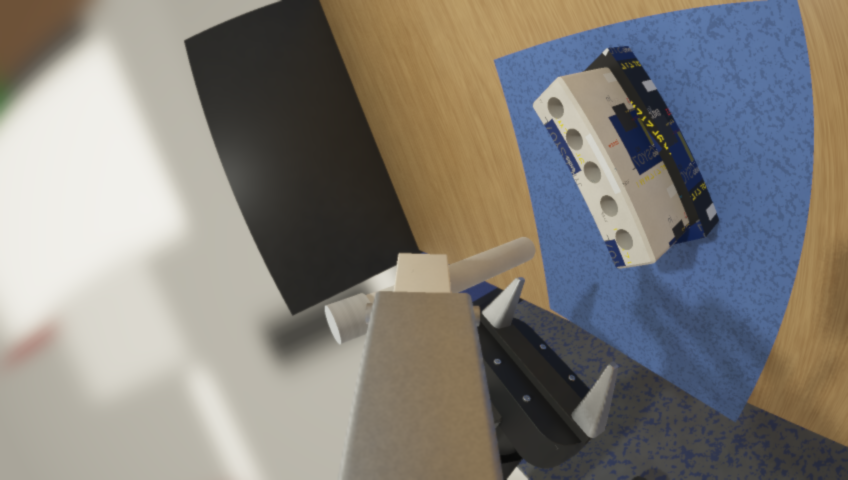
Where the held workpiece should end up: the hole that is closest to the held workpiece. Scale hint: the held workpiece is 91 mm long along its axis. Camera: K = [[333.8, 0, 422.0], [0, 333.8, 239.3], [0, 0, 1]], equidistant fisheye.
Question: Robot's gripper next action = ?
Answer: Swing the held workpiece's tail end 4° toward the bottom of the picture and 16° further from the camera, pivoting on its tip. Move the held workpiece 3.4 mm toward the bottom of the picture and 1.8 mm nearer to the camera. Then guide it straight in.
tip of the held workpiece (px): (526, 248)
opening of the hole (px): (608, 206)
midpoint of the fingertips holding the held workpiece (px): (422, 284)
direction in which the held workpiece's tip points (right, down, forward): [0.83, -0.26, 0.49]
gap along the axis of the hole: 57.5 mm
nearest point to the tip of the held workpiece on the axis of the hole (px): (532, 253)
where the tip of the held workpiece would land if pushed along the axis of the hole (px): (603, 201)
